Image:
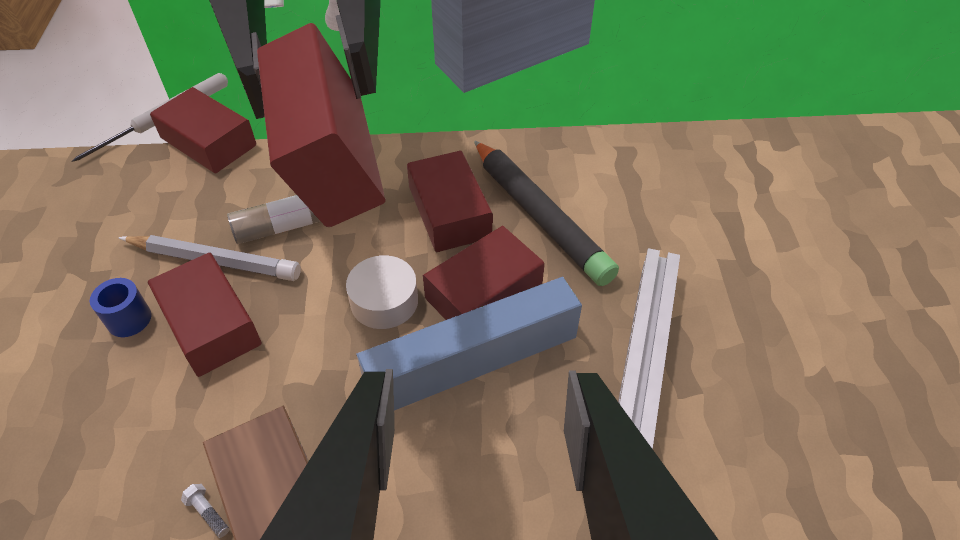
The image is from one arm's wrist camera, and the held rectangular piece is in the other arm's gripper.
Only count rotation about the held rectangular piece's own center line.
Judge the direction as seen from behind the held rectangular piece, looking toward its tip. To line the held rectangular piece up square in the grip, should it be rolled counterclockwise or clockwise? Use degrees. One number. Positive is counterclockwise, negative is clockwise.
16
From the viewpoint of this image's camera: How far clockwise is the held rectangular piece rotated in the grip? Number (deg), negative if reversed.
-16
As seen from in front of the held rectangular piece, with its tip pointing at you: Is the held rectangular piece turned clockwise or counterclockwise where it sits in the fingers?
counterclockwise
